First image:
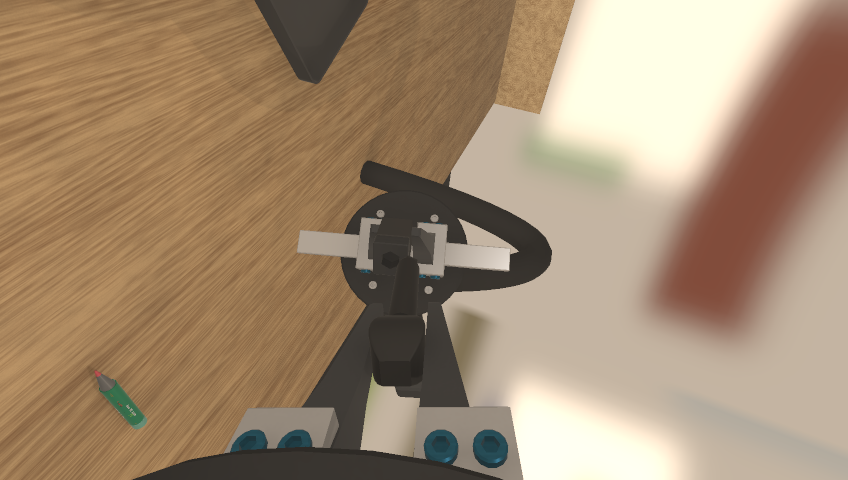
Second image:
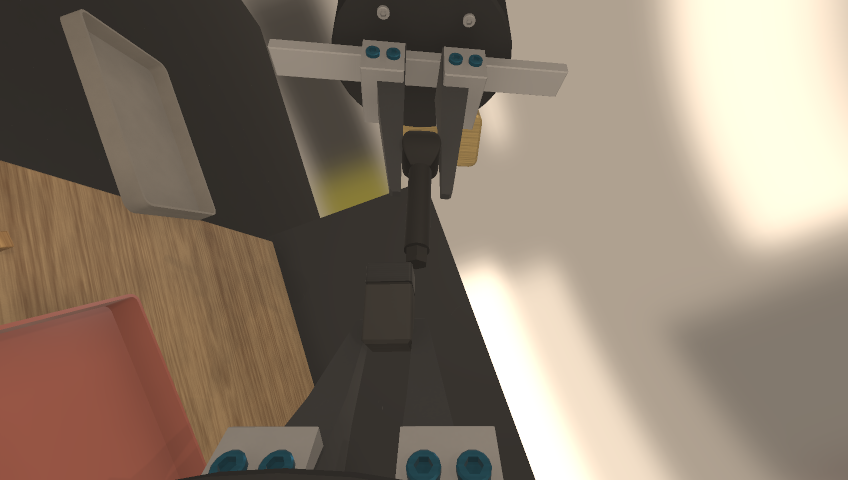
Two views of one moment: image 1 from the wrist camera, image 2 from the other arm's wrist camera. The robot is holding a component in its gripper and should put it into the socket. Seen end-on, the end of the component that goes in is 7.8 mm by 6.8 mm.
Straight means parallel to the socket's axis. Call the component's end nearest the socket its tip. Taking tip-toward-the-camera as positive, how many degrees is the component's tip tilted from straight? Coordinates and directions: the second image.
3 degrees
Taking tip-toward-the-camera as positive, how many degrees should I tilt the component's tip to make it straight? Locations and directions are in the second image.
-3 degrees
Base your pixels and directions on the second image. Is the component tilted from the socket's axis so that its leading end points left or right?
Left
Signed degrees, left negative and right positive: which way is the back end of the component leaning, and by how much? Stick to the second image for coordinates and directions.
+2°
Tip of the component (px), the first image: (408, 263)
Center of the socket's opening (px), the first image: (390, 260)
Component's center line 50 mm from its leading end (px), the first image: (397, 354)
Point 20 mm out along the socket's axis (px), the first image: (382, 290)
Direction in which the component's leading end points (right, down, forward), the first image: [0.02, -0.42, 0.91]
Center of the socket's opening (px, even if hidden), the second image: (392, 271)
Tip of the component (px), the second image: (416, 264)
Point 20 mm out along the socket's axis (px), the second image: (394, 217)
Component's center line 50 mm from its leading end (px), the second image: (421, 150)
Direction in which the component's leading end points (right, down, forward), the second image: [-0.03, 0.87, -0.50]
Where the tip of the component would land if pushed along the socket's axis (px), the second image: (416, 271)
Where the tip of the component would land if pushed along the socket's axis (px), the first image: (409, 260)
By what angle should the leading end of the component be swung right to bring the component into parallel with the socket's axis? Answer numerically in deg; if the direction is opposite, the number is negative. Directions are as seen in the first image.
1
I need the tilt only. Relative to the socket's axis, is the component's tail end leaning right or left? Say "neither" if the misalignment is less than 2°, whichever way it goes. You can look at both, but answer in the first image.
neither
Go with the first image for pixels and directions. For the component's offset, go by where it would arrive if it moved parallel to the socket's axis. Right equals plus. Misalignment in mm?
8 mm
